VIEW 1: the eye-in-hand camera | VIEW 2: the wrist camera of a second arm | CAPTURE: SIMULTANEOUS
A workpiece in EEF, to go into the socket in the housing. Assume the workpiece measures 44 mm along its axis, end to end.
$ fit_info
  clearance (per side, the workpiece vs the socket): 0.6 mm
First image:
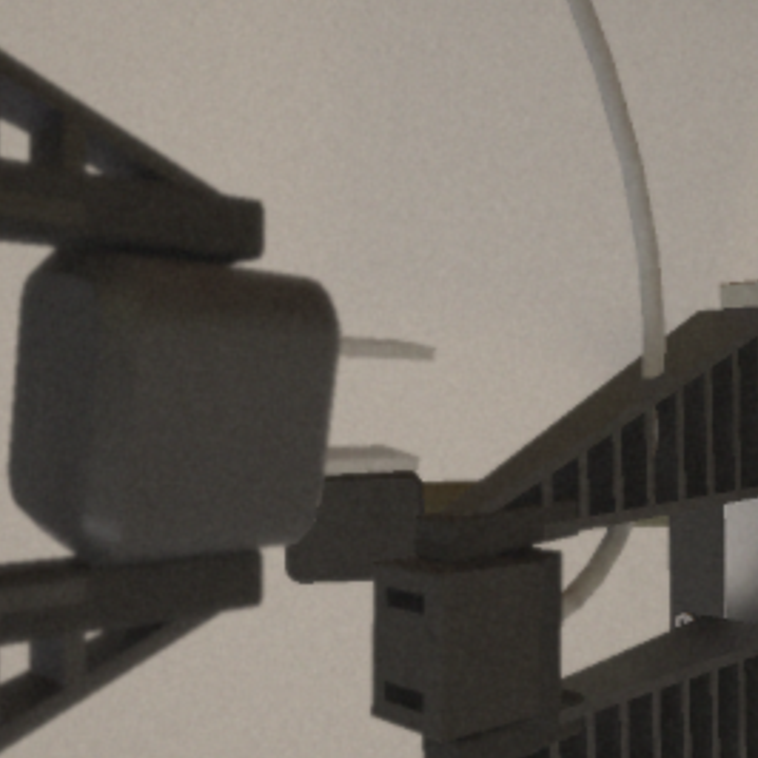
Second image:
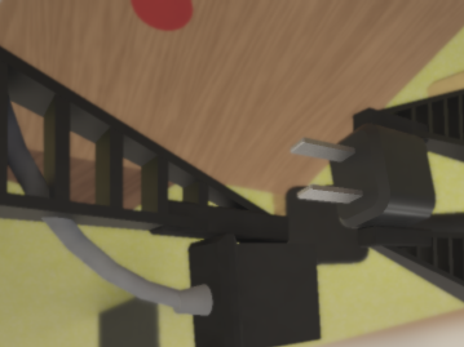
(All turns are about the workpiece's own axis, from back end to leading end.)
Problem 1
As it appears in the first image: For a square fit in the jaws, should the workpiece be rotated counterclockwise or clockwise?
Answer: Counterclockwise
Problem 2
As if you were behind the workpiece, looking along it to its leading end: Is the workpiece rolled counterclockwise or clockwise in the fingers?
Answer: Clockwise
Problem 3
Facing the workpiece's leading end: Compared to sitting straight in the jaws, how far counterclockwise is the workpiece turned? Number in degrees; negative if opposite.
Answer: +11
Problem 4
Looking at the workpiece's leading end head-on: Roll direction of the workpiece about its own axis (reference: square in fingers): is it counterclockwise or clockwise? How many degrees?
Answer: 11 deg counterclockwise
